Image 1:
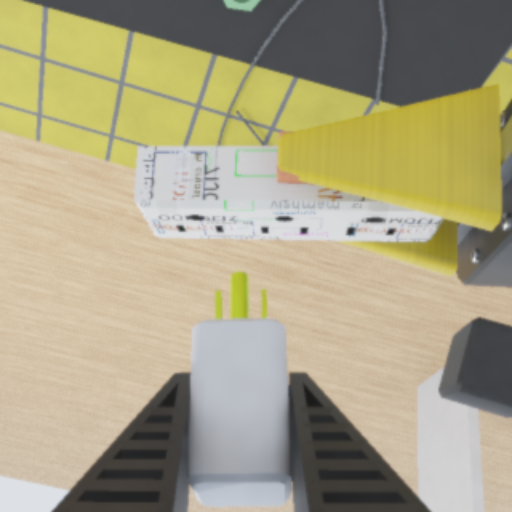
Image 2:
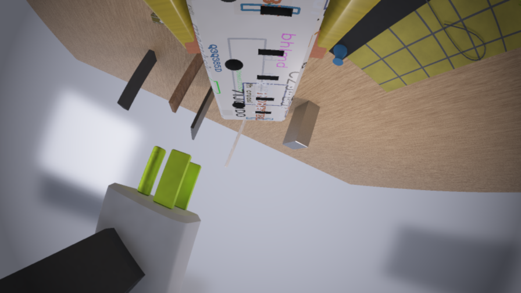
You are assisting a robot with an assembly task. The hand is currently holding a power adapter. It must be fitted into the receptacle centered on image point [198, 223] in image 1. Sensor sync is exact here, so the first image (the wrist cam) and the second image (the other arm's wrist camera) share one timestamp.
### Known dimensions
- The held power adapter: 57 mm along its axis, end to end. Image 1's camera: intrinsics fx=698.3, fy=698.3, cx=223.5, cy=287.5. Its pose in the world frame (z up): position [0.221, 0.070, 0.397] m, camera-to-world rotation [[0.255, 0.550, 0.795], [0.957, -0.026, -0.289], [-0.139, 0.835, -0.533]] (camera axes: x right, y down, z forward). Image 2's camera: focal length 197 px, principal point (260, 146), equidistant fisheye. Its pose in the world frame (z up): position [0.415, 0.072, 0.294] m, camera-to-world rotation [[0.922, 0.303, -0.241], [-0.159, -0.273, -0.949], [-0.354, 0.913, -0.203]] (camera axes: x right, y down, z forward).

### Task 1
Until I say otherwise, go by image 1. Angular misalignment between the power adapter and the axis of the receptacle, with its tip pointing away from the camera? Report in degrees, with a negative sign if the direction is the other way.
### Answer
15.5
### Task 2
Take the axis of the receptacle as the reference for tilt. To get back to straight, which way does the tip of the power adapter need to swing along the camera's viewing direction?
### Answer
Toward the camera
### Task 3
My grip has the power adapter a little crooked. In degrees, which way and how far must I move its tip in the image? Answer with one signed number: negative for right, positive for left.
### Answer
-1.7°
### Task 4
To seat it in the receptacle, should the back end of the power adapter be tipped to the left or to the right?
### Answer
left
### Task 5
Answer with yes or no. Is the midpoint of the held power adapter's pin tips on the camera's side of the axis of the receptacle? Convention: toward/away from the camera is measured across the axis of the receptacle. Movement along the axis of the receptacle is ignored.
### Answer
Yes
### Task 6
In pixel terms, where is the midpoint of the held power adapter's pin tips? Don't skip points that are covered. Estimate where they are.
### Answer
(240, 285)
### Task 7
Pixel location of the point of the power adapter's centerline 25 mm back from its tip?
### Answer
(240, 369)
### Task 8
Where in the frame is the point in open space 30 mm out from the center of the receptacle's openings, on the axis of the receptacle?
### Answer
(193, 315)
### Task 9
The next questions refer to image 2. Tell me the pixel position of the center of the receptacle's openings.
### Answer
(252, 105)
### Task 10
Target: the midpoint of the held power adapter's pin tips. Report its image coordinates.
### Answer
(174, 153)
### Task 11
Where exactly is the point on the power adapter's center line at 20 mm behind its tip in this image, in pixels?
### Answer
(154, 210)
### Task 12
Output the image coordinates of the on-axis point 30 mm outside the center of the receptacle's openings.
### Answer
(249, 175)
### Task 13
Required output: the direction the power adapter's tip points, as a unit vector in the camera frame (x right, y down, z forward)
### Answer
[0.28, -0.90, 0.33]
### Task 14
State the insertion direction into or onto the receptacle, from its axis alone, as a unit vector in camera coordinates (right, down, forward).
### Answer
[0.03, -0.96, 0.27]
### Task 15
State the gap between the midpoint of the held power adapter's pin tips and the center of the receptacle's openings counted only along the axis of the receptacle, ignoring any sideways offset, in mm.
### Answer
26.2
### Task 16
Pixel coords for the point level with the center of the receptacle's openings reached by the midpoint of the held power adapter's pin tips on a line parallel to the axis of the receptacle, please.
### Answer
(187, 84)
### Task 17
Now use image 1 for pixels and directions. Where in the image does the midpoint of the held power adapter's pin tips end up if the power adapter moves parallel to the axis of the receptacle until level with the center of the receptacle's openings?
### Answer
(244, 196)
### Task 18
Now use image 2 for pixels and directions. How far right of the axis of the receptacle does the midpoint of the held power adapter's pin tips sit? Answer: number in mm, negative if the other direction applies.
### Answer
-27.3
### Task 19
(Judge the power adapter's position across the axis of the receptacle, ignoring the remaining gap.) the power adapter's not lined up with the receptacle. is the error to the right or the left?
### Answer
to the left
